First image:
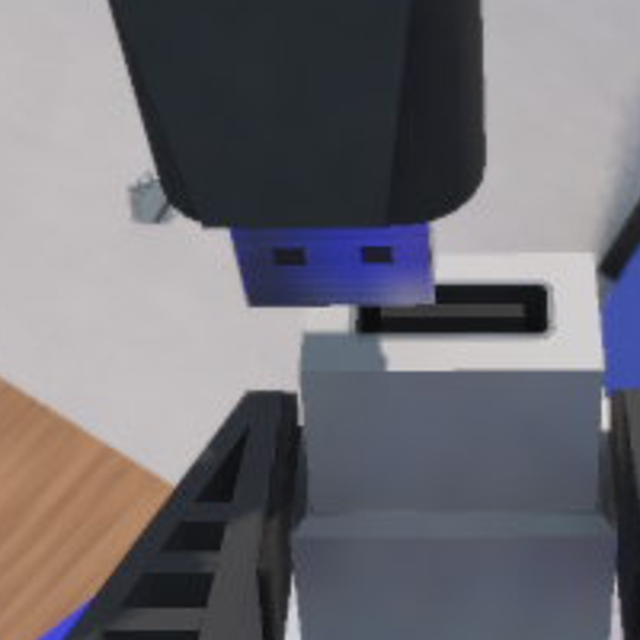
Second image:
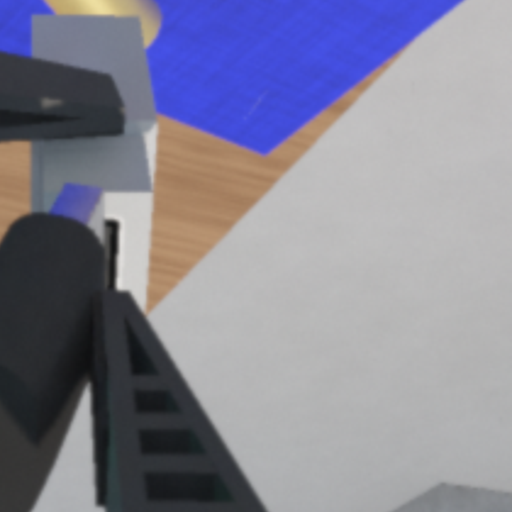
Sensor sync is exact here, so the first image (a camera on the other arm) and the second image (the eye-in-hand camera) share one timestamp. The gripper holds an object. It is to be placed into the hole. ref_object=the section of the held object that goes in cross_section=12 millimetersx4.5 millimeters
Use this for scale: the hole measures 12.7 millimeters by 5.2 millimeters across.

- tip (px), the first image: (342, 279)
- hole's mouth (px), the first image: (452, 309)
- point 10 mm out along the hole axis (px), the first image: (450, 187)
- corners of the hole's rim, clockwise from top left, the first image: (358, 285), (546, 284), (548, 334), (354, 335)
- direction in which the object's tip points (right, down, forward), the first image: [0.01, 0.55, 0.83]
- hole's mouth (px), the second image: (95, 265)
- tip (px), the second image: (83, 232)
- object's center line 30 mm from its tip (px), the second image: (1, 400)
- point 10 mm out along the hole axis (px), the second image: (98, 317)
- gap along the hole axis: 4.0 mm
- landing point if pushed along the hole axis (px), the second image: (82, 213)
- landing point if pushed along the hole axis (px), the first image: (345, 326)
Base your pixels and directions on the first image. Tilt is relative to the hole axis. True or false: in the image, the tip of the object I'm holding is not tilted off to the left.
True
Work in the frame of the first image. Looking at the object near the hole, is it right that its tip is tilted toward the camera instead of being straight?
No
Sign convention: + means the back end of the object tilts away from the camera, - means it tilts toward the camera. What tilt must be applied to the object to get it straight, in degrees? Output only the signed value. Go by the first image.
+16
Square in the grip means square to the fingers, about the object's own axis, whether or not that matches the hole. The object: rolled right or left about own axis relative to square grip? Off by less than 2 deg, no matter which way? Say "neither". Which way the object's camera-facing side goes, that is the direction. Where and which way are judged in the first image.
neither
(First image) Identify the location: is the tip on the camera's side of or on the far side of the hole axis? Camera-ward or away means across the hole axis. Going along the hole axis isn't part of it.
camera's side
